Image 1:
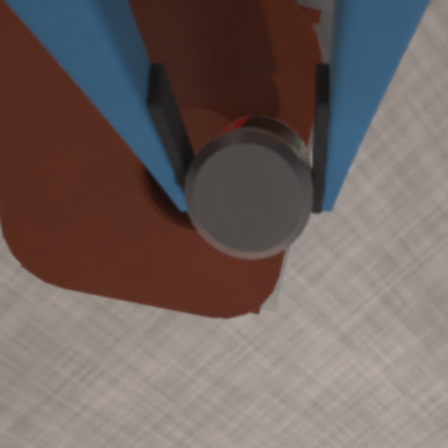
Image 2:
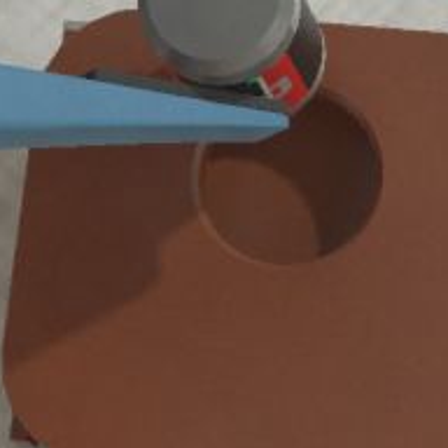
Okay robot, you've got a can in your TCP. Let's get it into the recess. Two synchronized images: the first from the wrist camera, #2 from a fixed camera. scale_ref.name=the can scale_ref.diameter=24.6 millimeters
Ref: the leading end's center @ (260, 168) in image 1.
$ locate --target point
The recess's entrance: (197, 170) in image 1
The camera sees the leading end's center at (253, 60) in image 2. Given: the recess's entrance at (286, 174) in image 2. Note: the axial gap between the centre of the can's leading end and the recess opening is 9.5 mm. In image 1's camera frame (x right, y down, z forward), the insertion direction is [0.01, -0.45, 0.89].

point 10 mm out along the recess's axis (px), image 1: (190, 178)
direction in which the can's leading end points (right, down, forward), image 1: [0.01, -0.45, 0.89]
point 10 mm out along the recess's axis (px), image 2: (276, 158)
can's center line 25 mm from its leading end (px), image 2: (222, 10)
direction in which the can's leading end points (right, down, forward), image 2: [0.04, 0.15, 0.99]
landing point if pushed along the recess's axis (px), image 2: (263, 77)
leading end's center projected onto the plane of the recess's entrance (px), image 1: (262, 161)

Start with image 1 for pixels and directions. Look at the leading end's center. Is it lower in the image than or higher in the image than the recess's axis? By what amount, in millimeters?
higher, 2 mm

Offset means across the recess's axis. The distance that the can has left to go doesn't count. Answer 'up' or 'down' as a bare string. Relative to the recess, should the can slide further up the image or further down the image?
down

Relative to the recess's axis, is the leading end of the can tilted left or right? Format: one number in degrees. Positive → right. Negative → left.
0
